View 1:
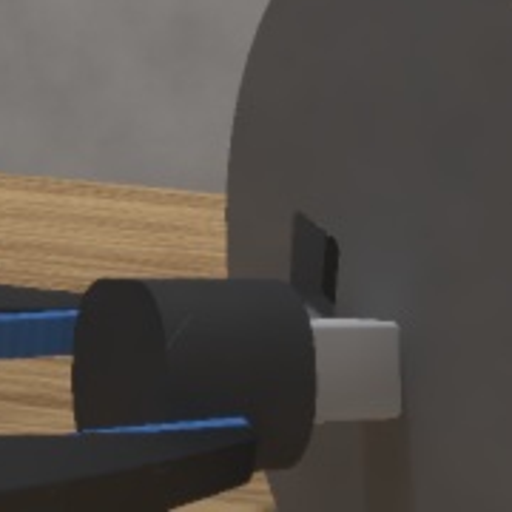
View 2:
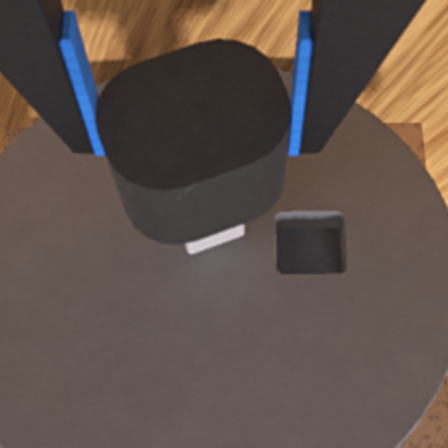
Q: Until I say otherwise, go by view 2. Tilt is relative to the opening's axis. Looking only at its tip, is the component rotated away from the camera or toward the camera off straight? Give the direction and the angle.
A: Away from the camera, 5.8°
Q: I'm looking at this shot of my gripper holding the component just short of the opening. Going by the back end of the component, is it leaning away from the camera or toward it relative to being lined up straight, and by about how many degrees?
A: Toward the camera, 5.8°
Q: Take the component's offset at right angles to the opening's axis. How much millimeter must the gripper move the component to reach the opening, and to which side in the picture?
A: 25 mm to the right
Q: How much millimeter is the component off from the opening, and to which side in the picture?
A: 25 mm to the left
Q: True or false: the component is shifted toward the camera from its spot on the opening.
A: False
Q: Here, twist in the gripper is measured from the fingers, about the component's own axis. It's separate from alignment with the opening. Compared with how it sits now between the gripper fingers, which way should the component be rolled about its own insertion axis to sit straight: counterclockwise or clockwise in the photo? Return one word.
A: clockwise
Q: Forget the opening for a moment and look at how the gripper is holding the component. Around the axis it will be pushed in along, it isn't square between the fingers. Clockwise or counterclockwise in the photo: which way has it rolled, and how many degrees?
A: counterclockwise, 21.2 degrees
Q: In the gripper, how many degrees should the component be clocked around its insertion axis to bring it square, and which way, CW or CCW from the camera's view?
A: 21.2° CW
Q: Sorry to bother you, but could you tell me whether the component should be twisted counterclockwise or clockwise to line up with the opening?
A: Clockwise
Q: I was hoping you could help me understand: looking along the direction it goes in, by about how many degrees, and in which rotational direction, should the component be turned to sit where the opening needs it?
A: 21.1° clockwise
